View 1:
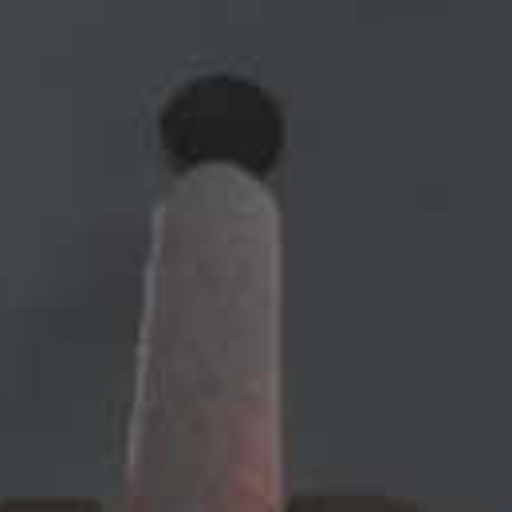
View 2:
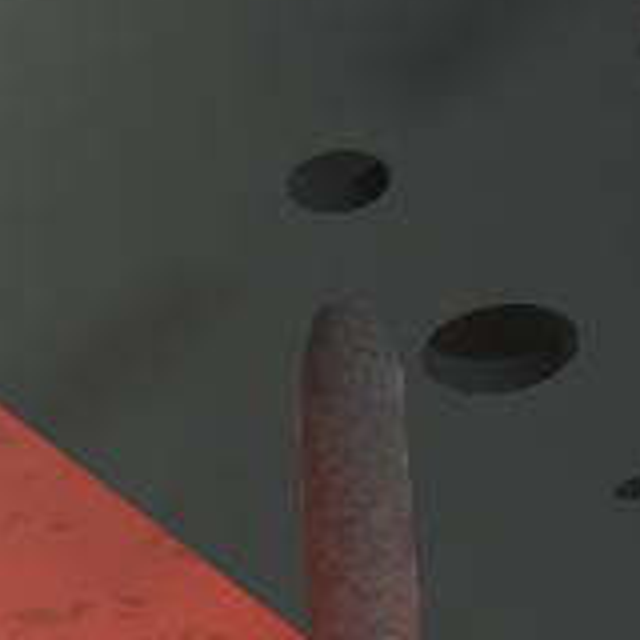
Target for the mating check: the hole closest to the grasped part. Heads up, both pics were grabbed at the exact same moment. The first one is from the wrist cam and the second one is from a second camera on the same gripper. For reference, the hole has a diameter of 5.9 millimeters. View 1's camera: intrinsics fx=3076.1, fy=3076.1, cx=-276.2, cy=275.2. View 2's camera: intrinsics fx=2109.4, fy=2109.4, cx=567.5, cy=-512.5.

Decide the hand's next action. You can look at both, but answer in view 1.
It's lined up and straight, so push it straight in.
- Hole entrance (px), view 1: (221, 134)
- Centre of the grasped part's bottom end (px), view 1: (217, 200)
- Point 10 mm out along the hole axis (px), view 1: (216, 210)
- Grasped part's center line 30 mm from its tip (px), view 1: (203, 495)
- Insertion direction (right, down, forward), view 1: [0.17, -0.38, 0.91]
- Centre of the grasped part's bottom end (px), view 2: (346, 319)
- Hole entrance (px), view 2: (338, 181)
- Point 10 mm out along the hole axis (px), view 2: (347, 340)
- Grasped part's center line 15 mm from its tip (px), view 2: (361, 599)
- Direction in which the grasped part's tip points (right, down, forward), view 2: [-0.13, -0.59, 0.79]
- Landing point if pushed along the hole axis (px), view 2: (338, 182)
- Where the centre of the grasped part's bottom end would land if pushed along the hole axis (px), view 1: (221, 134)
